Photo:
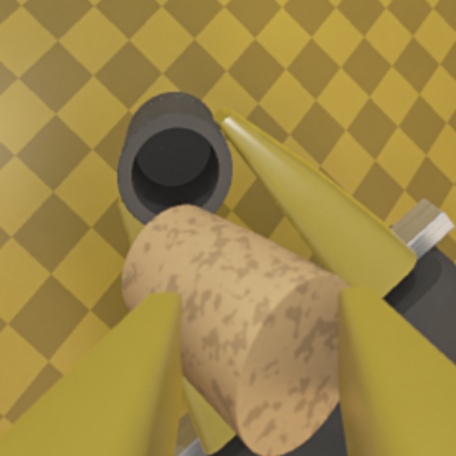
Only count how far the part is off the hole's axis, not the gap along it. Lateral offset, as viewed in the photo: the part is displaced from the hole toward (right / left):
Left
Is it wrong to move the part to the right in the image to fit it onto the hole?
No
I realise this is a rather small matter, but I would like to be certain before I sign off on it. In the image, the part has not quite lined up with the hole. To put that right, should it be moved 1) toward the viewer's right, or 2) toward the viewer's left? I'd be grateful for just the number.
1
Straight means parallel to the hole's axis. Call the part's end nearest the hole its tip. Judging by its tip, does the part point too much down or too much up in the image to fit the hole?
up
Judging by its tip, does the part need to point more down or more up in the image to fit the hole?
down
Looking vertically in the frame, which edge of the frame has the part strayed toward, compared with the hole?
The bottom edge
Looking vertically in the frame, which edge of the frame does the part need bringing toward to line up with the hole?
The top edge
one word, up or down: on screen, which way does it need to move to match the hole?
up
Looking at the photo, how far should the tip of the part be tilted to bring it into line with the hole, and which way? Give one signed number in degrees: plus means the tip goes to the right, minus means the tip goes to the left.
32°
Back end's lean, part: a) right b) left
a
